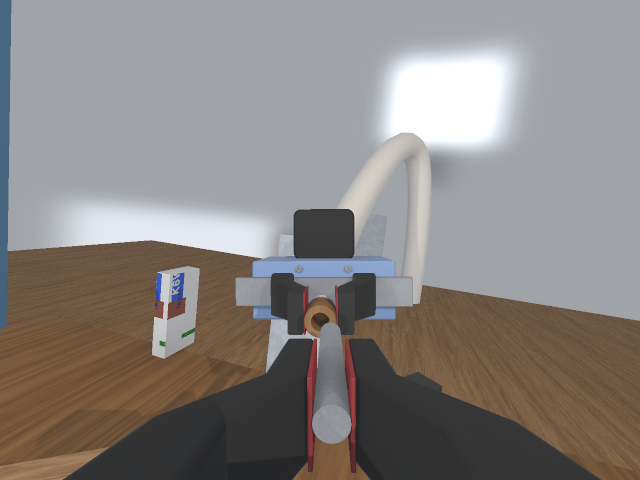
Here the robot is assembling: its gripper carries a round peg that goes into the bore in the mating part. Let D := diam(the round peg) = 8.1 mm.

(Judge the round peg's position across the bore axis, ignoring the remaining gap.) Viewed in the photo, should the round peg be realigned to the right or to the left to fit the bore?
Left
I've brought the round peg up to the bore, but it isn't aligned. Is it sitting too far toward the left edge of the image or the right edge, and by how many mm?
The right edge, 4.7 mm
